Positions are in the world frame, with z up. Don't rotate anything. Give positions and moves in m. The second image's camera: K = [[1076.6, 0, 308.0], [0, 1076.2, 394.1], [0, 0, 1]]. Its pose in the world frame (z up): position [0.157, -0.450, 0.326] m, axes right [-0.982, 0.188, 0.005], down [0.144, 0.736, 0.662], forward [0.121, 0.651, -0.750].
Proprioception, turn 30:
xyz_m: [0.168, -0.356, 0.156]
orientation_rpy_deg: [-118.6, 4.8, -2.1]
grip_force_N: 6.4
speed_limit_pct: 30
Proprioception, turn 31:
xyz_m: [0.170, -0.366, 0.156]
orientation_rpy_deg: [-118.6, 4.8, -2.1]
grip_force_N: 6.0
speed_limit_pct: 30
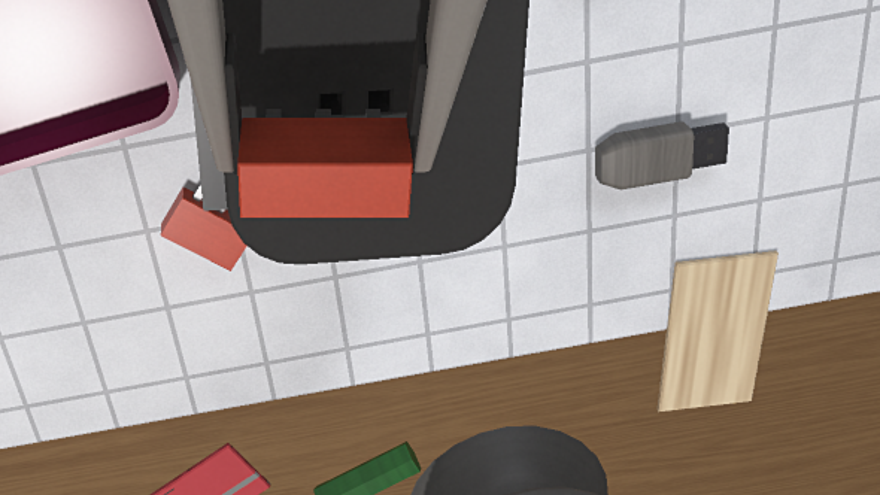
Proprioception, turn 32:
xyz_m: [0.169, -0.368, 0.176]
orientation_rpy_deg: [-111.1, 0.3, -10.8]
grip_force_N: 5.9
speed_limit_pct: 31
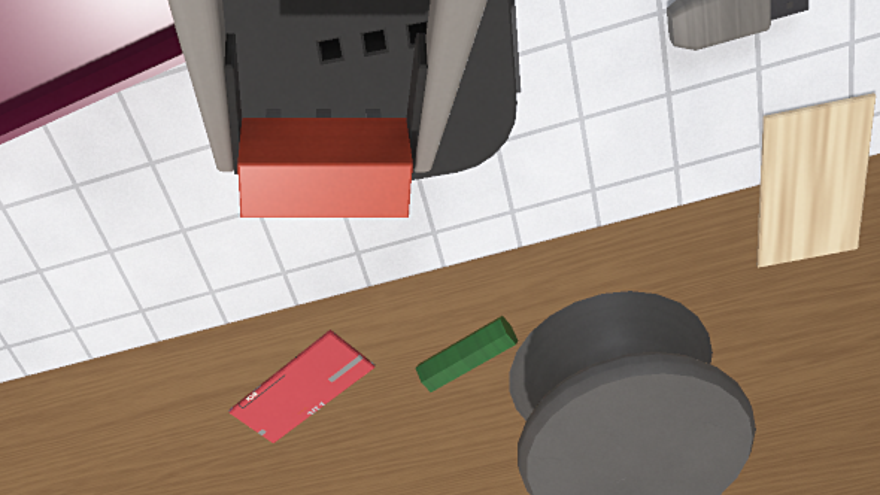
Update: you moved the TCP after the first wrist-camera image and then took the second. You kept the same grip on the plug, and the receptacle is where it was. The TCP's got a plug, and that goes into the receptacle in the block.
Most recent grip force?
5.9 N

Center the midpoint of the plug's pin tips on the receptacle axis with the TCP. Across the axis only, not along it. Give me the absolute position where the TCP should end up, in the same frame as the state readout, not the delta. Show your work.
Now at [0.169, -0.368, 0.176]
Move by [-0.010, 0.000, 0.000]
x: 0.169 - 0.010 = 0.159
y: -0.368 + 0.000 = -0.368
z: 0.176 + 0.000 = 0.176
=> [0.159, -0.368, 0.176]
